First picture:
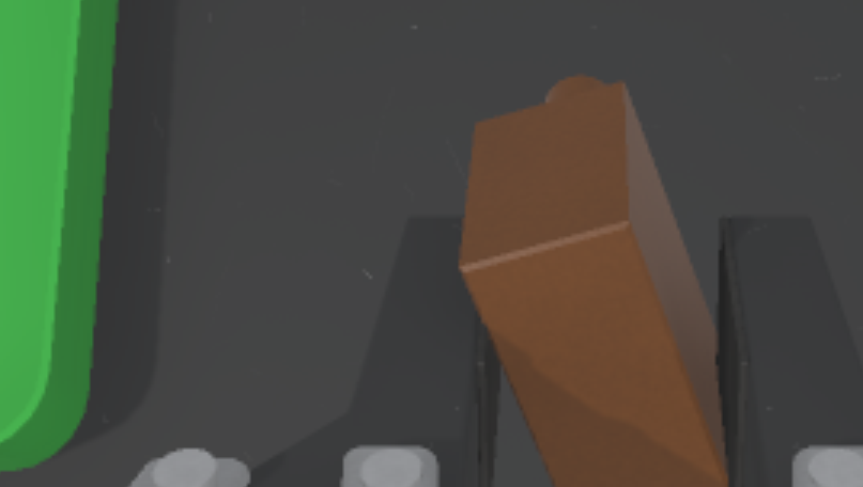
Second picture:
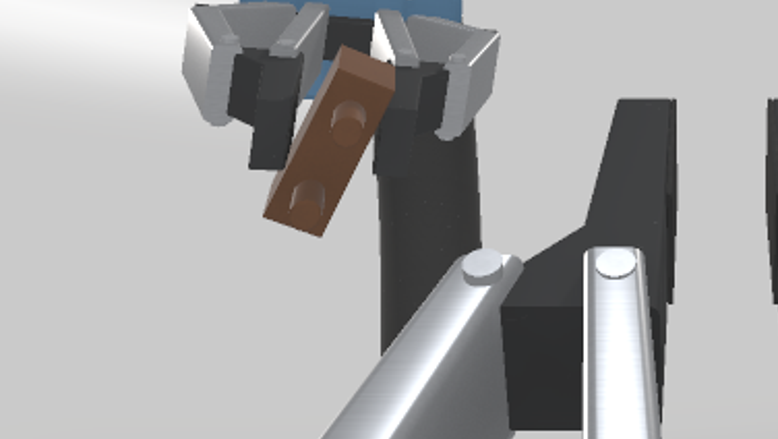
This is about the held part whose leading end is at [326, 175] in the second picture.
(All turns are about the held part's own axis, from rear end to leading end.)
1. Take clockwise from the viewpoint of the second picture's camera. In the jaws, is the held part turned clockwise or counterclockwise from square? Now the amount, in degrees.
18.2° clockwise
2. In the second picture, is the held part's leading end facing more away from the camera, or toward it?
toward
